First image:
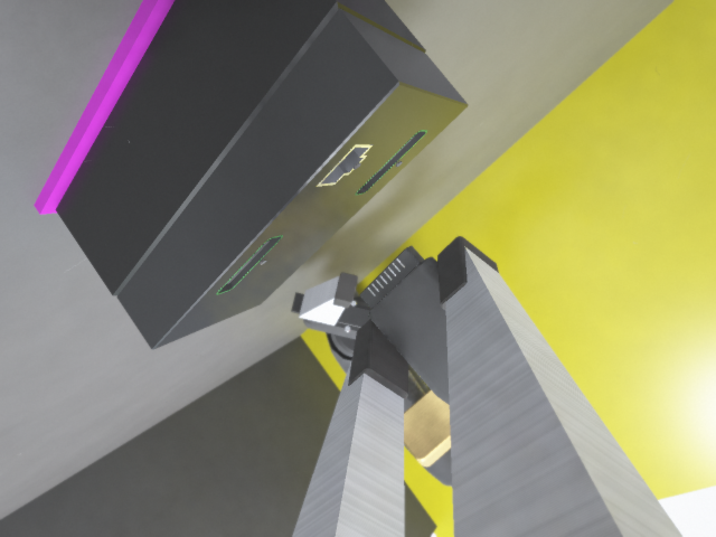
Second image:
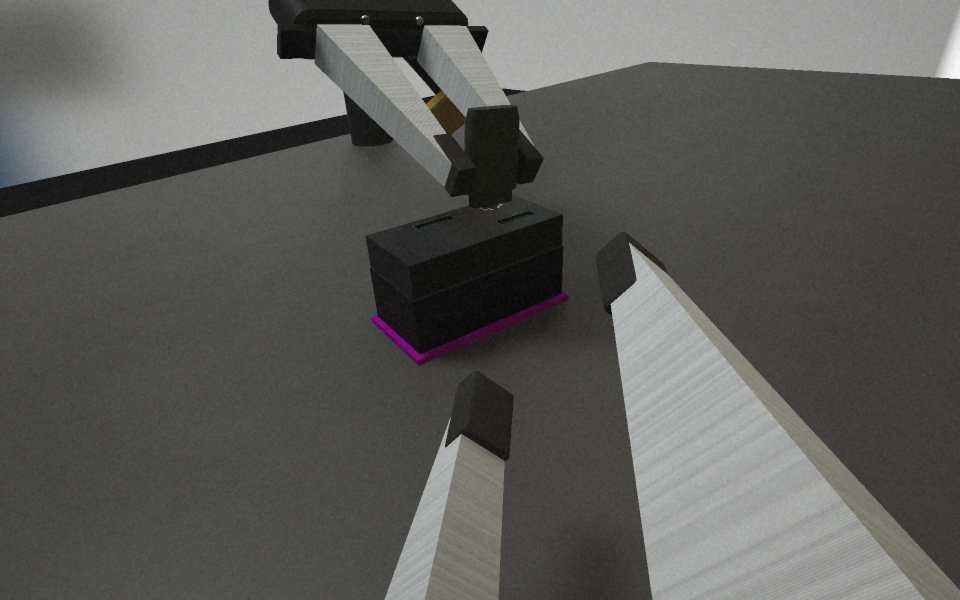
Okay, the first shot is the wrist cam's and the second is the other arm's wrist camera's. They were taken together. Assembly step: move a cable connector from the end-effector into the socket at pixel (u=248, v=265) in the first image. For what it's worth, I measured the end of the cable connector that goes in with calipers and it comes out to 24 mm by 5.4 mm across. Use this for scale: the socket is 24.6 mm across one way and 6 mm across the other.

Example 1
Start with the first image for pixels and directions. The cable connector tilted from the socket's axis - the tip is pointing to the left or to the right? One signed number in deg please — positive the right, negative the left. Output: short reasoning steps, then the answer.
Tip at (384, 270)
20 mm back along its center line: (426, 318)
If it were straight, that would be at (422, 320)
The difference has a component of 4.2 px to the right
At about 3.16 px/mm, that's 4.2 / 3.16 = 1.3 mm
Its tail end leans asin(1.3 / 20) = 4° that way, so its tip points to the left
So: -4
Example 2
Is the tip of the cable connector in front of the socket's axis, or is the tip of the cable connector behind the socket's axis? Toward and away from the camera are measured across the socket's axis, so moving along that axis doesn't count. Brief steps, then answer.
The first image: tip at (384, 270), socket at (248, 265)
The second image: tip at (490, 203), socket at (434, 222)
Let g be the gap along the axis, d the offset away from the first image's camera, and s the offset to the right in the first image
s ≈ 30.7 mm
In the first image it looks 25.6 mm out along the axis: 0.97 g + 0.26 d - 0.03 s = 25.6
In the second image it looks 6.8 mm out along the axis: 0.93 g - 0.37 d - 0.02 s = 6.8
Solving: g = 19.5 mm, d = 29.1 mm
So: Behind
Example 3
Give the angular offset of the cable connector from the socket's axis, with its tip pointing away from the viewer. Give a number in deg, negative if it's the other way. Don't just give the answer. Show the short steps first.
If it were straight, the cable connector would be seen about 85° from end-on
It's seen about 82° from end-on
Its tail end leans 85 - 82 = 3° toward the viewer, so its tip points away from the viewer
So: 3
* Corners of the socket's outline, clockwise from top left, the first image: (268, 239), (283, 235), (231, 289), (216, 294)
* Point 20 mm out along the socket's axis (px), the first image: (292, 327)
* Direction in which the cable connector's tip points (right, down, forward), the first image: [-0.65, -0.75, 0.17]
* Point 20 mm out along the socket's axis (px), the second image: (431, 188)
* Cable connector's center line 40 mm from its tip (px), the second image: (492, 121)
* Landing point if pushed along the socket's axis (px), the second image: (492, 239)
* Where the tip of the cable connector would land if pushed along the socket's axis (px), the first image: (348, 222)
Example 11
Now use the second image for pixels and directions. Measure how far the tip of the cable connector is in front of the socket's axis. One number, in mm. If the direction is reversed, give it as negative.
29.5
